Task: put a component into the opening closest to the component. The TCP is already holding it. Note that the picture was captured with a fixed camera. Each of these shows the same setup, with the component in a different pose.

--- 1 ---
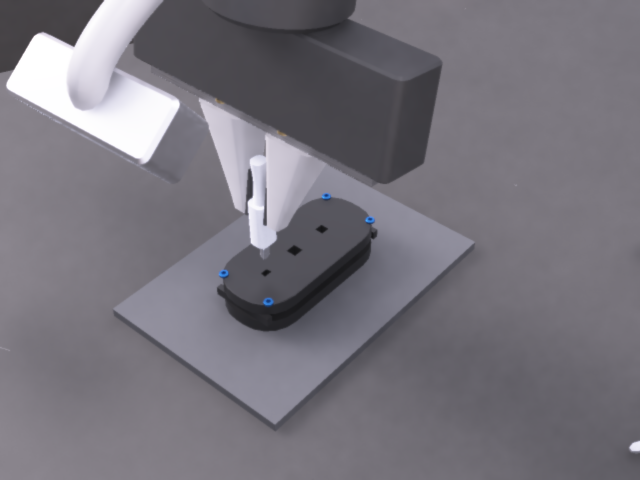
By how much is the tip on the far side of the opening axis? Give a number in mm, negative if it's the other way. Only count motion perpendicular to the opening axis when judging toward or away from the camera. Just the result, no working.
0
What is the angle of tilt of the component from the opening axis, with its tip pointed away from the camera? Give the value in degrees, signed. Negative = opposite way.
0.0
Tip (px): (265, 258)
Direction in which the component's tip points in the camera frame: [0.01, 0.74, 0.68]

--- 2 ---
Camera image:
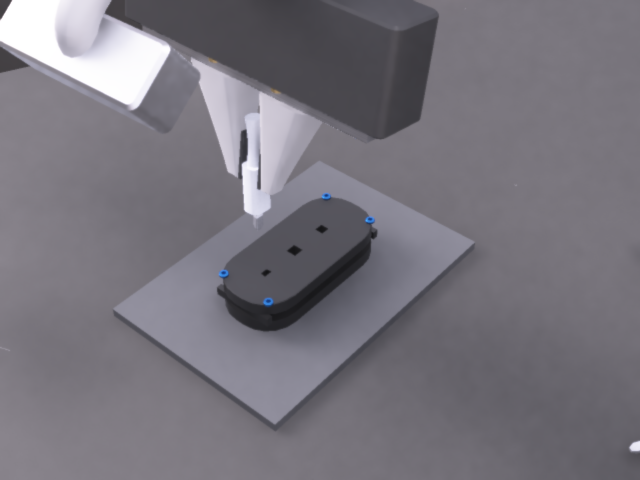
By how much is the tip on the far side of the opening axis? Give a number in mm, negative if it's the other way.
+2
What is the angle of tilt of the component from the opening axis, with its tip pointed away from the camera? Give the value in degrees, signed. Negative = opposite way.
-7.5
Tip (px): (258, 229)
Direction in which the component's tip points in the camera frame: [0.00, 0.82, 0.57]

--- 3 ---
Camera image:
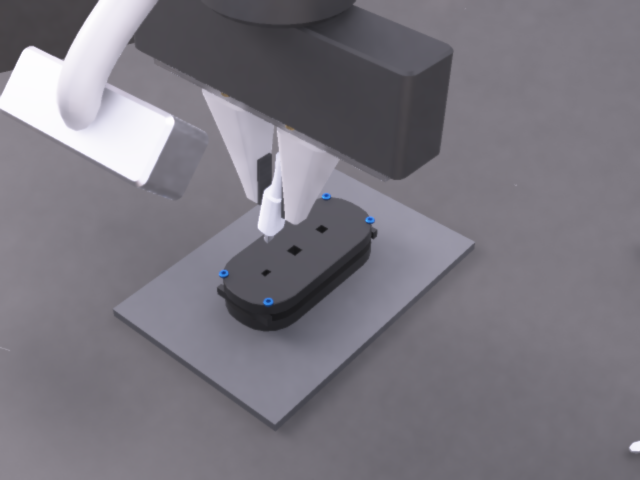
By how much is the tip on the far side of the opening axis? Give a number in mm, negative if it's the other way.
-2
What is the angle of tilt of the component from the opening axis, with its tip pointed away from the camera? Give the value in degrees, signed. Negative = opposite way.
+10.4
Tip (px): (267, 241)
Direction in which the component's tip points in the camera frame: [-0.17, 0.61, 0.78]

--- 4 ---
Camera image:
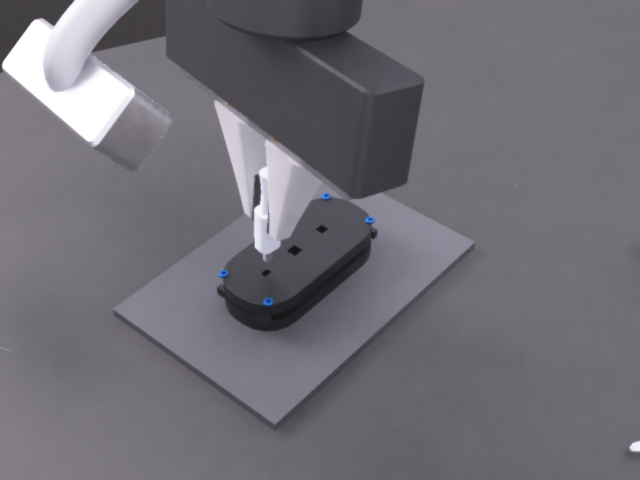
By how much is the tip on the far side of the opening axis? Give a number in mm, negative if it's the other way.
+3
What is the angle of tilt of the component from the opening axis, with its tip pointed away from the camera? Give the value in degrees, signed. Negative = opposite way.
+4.9
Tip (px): (267, 261)
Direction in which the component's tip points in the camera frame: [-0.05, 0.68, 0.73]

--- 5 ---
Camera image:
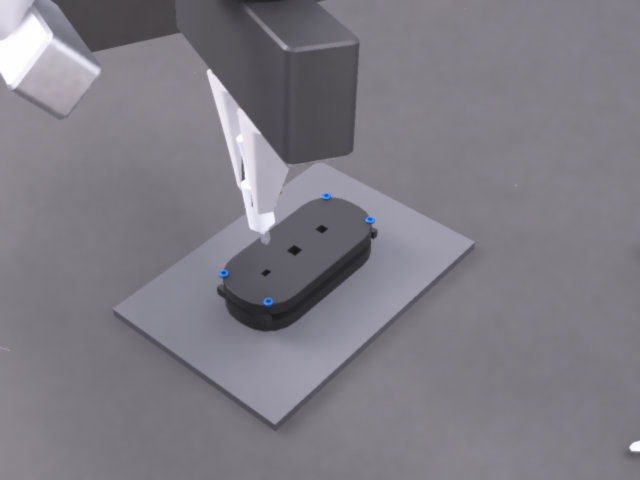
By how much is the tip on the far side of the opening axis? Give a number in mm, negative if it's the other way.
0
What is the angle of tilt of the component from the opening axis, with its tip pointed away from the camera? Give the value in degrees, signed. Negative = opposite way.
-5.9
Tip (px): (266, 243)
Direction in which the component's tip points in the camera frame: [0.12, 0.79, 0.60]

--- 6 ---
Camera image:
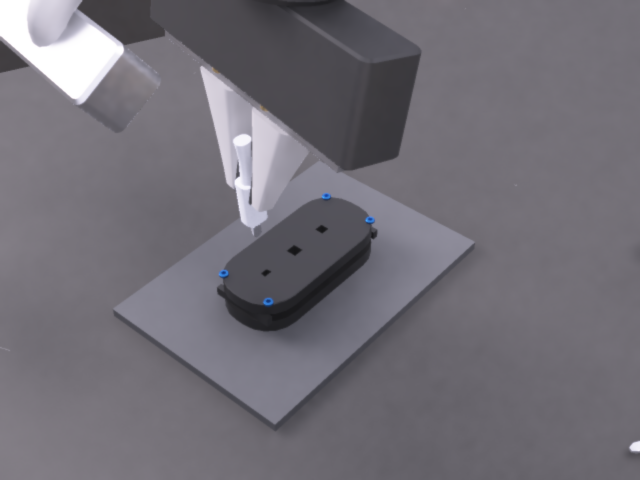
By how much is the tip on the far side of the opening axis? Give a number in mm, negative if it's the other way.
+3
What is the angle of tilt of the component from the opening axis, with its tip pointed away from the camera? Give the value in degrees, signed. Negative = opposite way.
+3.4
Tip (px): (257, 235)
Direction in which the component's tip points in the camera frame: [0.06, 0.69, 0.72]

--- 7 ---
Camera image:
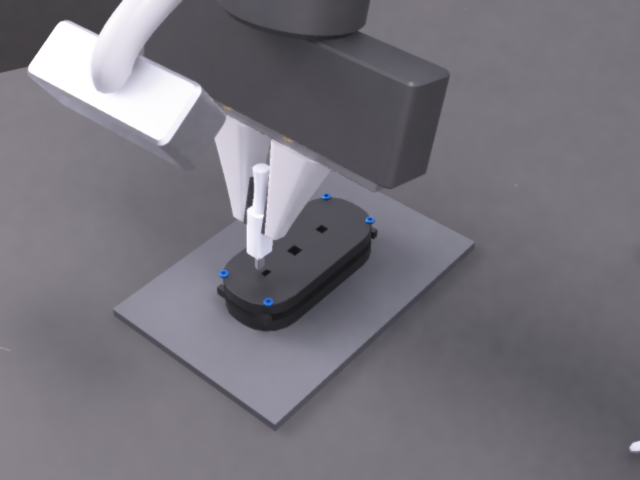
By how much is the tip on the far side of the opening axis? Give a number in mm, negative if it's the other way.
+1
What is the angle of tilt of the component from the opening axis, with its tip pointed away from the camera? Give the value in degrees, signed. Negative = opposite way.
-3.8
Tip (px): (259, 269)
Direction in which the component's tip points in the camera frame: [-0.06, 0.78, 0.62]

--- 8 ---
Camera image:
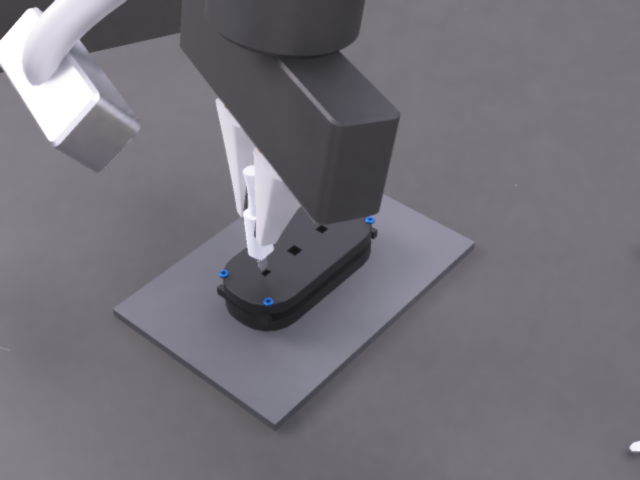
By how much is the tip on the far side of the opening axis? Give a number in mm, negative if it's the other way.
-1
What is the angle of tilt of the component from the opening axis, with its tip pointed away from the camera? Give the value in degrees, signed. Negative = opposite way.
-2.2
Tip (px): (263, 269)
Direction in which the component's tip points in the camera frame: [0.04, 0.76, 0.65]
